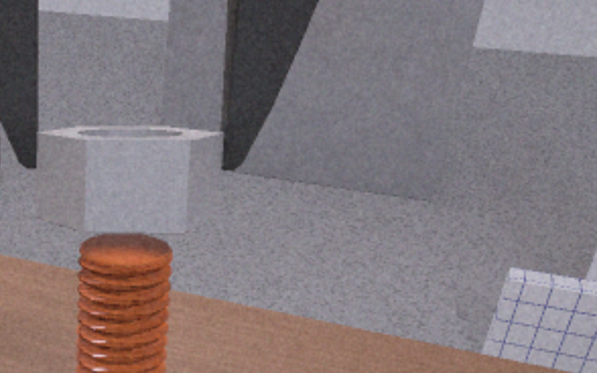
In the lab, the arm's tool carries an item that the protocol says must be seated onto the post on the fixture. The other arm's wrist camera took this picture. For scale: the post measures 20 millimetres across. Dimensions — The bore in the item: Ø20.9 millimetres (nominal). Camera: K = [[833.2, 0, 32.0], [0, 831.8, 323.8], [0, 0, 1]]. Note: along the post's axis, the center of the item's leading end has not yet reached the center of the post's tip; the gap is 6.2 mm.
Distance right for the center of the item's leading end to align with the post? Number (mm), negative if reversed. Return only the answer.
0
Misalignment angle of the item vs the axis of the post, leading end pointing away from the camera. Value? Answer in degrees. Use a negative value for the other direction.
-6
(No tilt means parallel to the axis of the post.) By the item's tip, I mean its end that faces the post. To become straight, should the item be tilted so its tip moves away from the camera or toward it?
It should be tilted so its tip moves away from the camera.
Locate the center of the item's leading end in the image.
[127, 218]
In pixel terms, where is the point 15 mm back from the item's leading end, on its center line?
[129, 143]
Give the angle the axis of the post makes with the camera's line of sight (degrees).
72 degrees
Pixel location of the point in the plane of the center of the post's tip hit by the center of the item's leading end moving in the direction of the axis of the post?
[125, 247]
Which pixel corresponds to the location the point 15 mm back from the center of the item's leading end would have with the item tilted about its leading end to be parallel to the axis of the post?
[130, 144]
